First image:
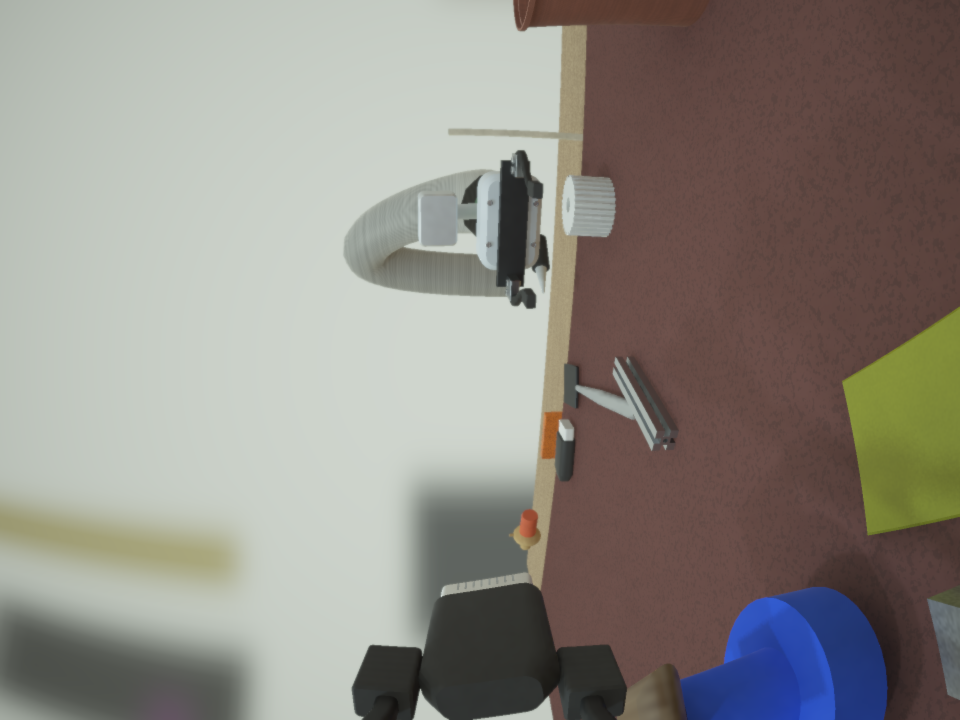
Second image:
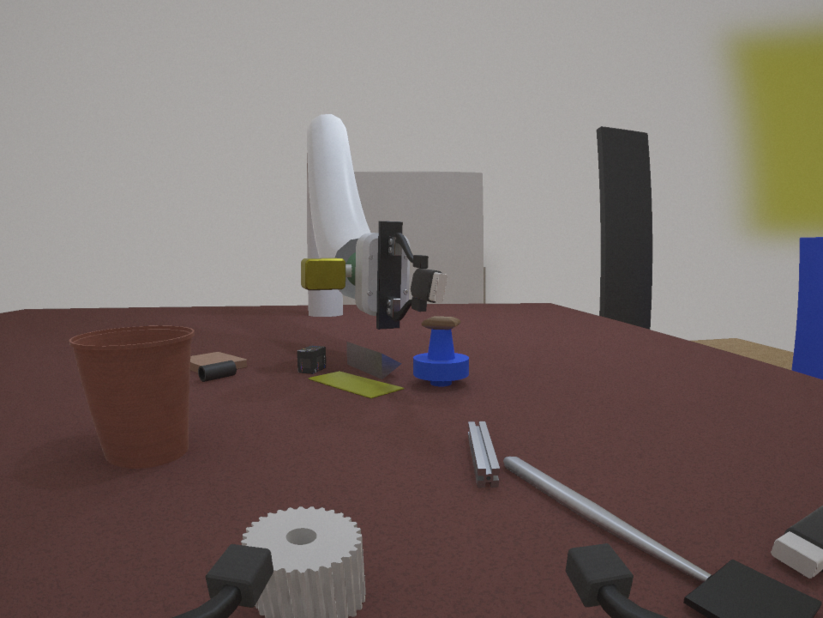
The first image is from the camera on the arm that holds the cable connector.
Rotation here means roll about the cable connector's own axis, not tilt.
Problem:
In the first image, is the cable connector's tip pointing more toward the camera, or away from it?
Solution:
away
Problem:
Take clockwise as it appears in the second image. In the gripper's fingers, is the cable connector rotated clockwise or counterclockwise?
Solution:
clockwise
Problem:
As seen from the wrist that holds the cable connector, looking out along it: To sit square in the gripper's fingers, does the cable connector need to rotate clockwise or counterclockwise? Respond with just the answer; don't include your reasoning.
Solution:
clockwise
